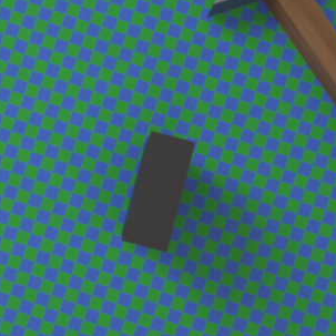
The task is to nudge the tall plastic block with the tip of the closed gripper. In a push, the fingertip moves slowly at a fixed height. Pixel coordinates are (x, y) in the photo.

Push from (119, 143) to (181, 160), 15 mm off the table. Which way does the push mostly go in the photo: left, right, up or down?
right

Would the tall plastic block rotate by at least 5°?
Yes.
